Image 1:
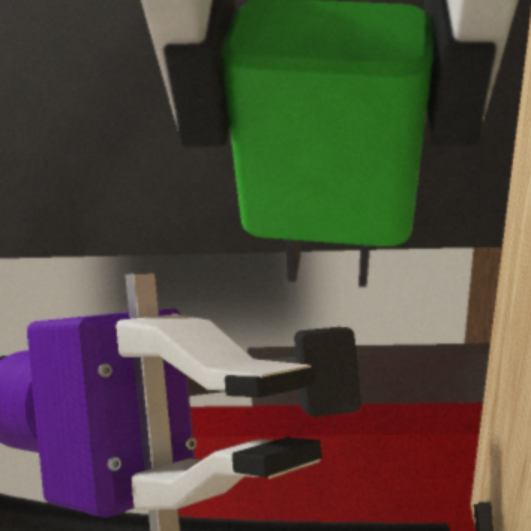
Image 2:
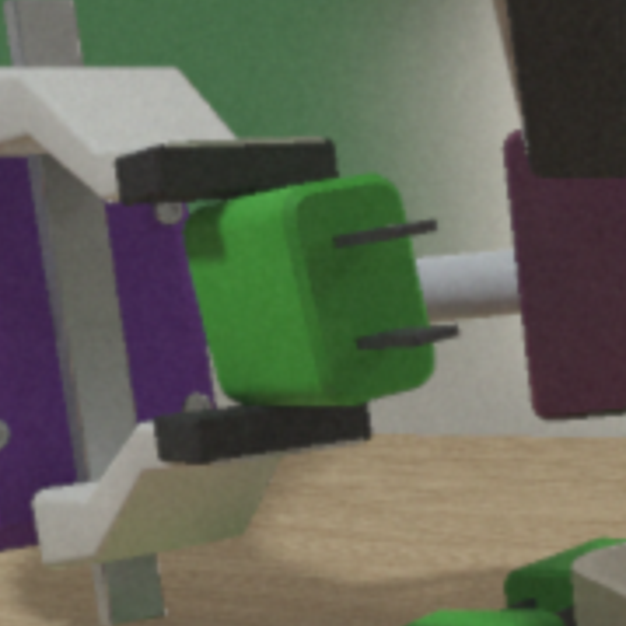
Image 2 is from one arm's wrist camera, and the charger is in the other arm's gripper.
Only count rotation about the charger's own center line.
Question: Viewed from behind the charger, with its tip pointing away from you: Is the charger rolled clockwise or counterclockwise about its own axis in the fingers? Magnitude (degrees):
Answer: clockwise, 6°
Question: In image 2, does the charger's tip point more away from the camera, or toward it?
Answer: toward
